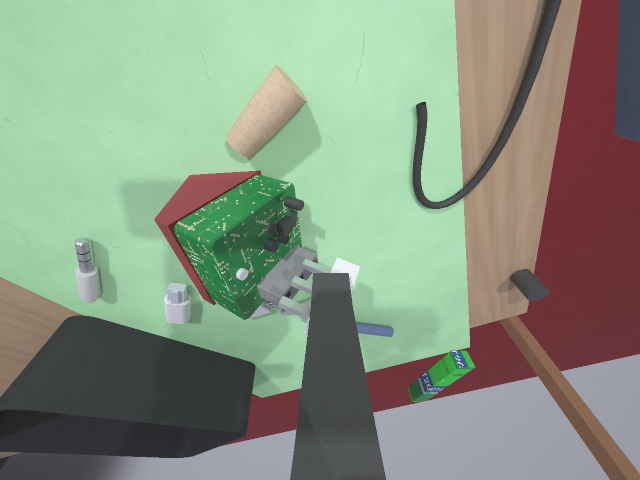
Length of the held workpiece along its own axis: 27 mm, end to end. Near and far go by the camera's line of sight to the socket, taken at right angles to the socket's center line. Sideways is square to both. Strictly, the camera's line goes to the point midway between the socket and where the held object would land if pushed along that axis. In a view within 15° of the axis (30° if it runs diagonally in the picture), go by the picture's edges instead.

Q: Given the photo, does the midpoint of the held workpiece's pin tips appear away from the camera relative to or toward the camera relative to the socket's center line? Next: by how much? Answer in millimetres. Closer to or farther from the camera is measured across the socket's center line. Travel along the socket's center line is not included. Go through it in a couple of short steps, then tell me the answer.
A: Leading end at [293, 280], socket at [301, 279]
Gap along the axis ≈ 4.2 mm
Pushed straight in, it lands at [285, 277]
Its miss has a component of 15.2 px toward the camera
Scale that way ≈ 0.85 px/mm
Offset = 15.2 / 0.85 = 17.9 mm
=> 17.9 mm toward
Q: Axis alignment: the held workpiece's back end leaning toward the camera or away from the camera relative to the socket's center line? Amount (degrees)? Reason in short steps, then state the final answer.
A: Leading end at [293, 280]
10 mm back along its center line: [312, 289]
If it were straight, that would be at [310, 289]
The difference has a component of 2.0 px away from the camera
At about 0.78 px/mm, that's 2.0 / 0.78 = 2.6 mm
Its back end leans asin(2.6 / 10) = 15° that way, so its leading end points toward the camera
=> 15 deg away
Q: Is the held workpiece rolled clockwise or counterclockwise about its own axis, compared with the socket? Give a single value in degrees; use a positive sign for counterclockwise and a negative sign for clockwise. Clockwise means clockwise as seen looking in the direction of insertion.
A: -3
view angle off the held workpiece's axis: 79 deg
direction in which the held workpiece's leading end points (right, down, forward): [-0.92, -0.36, 0.16]
